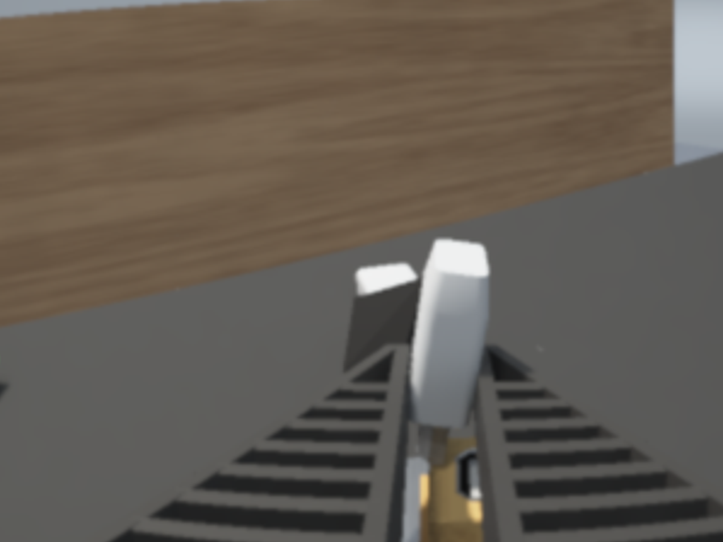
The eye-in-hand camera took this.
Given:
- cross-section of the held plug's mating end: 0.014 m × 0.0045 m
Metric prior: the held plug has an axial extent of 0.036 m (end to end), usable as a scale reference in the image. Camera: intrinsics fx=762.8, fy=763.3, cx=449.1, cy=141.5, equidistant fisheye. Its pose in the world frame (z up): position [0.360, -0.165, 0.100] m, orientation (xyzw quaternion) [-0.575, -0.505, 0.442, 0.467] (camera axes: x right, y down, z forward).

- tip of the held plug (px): (430, 442)
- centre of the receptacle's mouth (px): (474, 474)
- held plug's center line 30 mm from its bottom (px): (455, 288)
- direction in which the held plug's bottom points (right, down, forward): [-0.15, 0.97, 0.18]
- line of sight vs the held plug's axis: 57°
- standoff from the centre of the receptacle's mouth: 1.6 mm
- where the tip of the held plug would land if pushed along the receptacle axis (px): (430, 450)
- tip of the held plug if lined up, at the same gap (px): (474, 466)
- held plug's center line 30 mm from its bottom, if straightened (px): (422, 286)
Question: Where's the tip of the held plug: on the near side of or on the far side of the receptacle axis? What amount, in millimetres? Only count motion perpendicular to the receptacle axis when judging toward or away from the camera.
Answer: far side, 8.3 mm
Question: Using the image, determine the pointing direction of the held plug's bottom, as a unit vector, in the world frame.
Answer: [-0.02, -0.18, -0.98]
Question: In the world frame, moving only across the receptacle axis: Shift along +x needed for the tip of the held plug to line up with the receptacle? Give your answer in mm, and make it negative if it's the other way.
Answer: 8.9
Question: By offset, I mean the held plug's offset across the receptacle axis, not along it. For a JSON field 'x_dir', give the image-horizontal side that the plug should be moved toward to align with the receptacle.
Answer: right
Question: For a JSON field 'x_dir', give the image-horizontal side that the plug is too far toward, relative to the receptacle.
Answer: left
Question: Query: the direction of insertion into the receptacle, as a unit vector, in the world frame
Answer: [0.00, 0.00, -1.00]
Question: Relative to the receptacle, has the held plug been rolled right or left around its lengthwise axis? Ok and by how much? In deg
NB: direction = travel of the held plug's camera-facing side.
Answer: 0°
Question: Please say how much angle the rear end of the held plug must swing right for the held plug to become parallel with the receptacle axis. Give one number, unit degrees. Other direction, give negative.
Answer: -10
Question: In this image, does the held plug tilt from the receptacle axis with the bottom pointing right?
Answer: no
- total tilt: 10°
